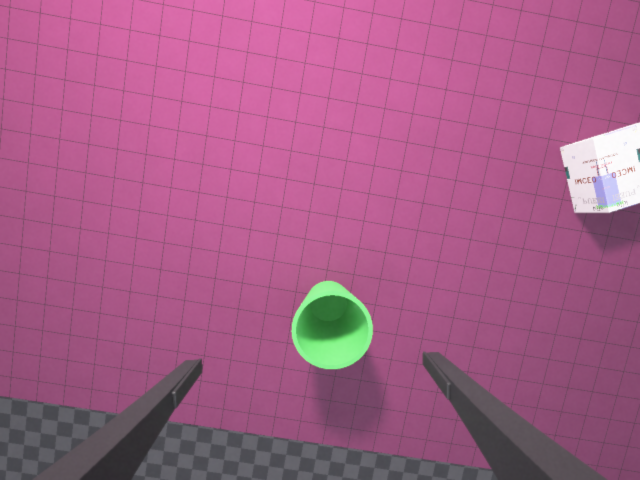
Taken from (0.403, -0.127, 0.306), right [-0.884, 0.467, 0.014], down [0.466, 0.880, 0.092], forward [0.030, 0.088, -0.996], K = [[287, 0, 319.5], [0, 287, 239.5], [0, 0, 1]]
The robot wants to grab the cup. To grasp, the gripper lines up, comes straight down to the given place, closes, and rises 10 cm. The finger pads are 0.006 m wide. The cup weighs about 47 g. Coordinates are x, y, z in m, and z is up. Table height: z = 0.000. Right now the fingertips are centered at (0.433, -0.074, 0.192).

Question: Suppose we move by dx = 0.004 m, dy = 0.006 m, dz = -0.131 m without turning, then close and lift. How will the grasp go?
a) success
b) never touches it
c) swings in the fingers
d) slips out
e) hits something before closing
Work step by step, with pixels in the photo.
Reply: Open fingertips: (260, 294) and (365, 290)
Their height above the table: 0.062 m
Way in: clear.
The fingers overlap it by 0.015 m from their tips.
They meet a corner or a slope.
That's too steep for friction to hold.
Answer: d
